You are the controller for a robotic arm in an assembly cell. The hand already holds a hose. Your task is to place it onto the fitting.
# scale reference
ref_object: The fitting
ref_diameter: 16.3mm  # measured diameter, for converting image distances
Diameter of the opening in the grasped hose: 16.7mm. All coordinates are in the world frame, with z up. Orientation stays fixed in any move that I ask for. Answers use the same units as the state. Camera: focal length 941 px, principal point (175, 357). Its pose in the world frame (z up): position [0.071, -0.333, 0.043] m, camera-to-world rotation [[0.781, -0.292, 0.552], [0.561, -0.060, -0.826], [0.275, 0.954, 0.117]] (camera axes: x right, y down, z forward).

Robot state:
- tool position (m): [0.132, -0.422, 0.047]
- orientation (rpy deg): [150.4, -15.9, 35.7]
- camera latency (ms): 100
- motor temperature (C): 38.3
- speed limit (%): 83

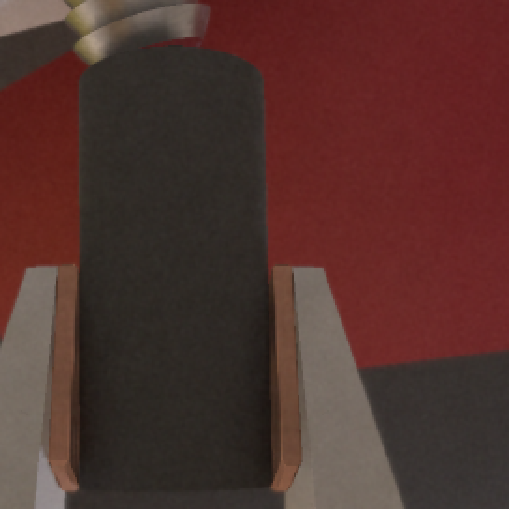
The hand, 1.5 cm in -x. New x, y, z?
[0.117, -0.422, 0.047]
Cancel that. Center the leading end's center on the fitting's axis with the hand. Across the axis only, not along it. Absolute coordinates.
[0.131, -0.423, 0.047]
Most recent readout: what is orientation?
[150.4, -15.9, 35.7]
